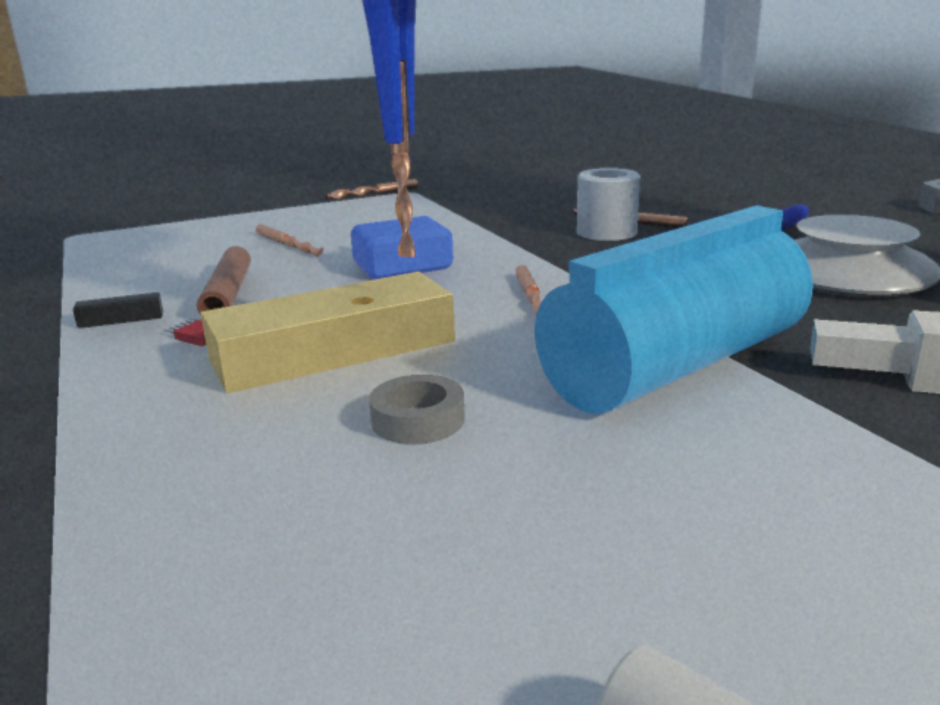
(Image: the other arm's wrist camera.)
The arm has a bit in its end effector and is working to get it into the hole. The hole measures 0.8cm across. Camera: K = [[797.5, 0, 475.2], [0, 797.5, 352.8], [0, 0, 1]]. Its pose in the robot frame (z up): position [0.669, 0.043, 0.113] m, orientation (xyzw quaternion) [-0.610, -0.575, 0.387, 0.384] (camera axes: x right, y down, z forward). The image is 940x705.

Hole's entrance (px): (362, 300)
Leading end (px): (407, 255)
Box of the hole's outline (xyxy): [350, 297, 373, 304]
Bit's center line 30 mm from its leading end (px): (401, 167)
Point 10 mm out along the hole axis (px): (359, 273)
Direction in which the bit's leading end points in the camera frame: [0.03, 0.91, 0.41]
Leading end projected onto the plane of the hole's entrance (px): (410, 298)
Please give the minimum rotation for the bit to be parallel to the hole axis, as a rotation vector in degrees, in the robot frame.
[0, 0, 0]
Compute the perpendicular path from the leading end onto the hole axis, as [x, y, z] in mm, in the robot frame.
[0.1, -16.6, 0.0]
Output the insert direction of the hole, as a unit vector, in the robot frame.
[0.00, 0.00, -1.00]
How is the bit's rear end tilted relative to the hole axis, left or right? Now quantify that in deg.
0°
